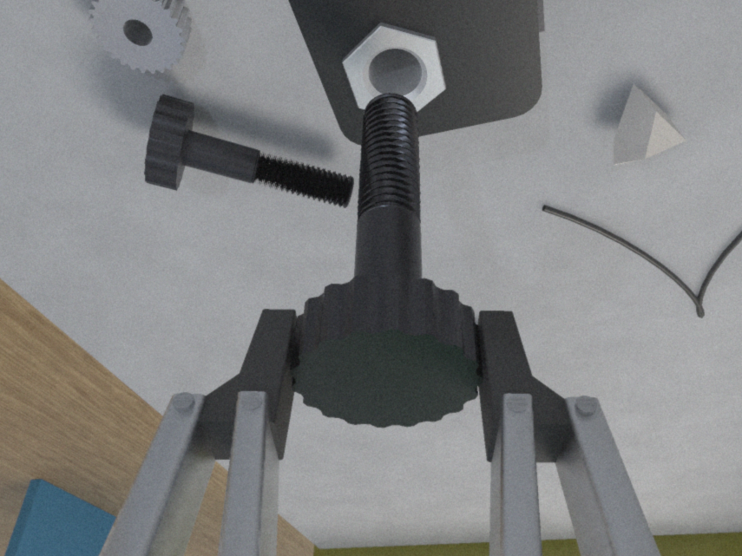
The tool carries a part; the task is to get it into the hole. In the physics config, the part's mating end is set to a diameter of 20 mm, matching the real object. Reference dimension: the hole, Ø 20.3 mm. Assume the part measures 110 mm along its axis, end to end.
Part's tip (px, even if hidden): (390, 116)
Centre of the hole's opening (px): (395, 76)
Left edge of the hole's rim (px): (368, 76)
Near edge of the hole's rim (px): (395, 51)
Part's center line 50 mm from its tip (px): (389, 214)
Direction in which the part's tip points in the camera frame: [0.00, -0.81, 0.58]
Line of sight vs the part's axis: 35 degrees

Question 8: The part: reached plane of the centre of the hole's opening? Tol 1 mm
No
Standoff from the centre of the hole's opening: 22.4 mm
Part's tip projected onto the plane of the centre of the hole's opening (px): (391, 78)
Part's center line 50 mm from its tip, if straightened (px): (388, 219)

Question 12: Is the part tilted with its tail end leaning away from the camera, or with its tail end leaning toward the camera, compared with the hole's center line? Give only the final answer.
Toward

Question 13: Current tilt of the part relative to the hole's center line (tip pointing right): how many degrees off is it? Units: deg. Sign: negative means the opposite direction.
0

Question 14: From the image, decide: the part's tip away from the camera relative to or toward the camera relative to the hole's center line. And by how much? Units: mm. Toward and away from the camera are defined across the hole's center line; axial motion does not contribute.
Away, 0.6 mm
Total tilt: 2 degrees
